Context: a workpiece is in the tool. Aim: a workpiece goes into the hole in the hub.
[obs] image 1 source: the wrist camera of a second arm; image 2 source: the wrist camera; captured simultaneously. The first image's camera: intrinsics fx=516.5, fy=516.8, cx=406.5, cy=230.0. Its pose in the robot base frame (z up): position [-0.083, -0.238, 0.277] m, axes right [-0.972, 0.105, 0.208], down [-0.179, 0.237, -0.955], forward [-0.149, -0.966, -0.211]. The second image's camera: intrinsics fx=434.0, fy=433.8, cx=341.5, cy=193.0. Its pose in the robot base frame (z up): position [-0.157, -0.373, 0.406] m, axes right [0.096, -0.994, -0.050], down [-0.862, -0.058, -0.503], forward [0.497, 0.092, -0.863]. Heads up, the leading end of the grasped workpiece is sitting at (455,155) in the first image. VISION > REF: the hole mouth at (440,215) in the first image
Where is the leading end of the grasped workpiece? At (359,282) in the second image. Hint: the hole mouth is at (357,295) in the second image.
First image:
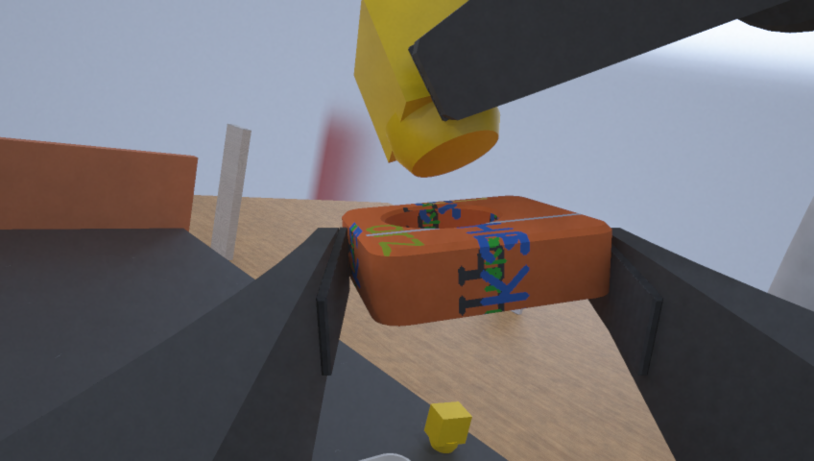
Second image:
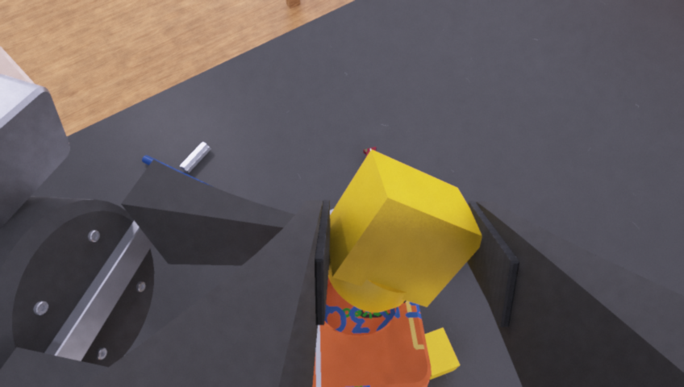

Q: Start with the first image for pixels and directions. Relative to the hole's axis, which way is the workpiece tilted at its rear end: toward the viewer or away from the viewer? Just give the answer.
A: Away
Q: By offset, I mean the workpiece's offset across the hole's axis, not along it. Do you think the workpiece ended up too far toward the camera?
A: No
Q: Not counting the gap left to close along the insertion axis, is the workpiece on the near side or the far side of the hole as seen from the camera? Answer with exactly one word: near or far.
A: far
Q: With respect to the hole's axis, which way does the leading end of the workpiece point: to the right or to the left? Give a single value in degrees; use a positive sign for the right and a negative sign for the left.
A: 21
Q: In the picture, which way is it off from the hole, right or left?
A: right
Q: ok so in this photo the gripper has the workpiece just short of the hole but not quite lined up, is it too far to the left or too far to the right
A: too far to the right
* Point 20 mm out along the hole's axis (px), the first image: (438,136)
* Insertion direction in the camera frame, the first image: [0.04, 0.97, 0.22]
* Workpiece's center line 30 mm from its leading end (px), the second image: (410,214)
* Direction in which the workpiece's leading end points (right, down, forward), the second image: [-0.48, 0.76, 0.45]
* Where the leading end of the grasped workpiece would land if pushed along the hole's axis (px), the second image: (358,306)
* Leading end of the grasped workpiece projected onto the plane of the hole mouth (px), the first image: (456,213)
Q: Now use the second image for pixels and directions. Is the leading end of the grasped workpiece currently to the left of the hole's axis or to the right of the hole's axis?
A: Right
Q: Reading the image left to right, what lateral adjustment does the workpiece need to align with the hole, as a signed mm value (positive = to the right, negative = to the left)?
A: -1 mm
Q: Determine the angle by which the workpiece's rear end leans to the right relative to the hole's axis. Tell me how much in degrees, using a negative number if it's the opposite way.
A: 28
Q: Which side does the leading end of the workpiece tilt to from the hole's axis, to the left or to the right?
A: Left
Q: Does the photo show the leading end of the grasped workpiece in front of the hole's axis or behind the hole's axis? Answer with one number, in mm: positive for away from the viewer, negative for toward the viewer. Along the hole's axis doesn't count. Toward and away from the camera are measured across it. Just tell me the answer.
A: -4
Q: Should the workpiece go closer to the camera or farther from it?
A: Farther
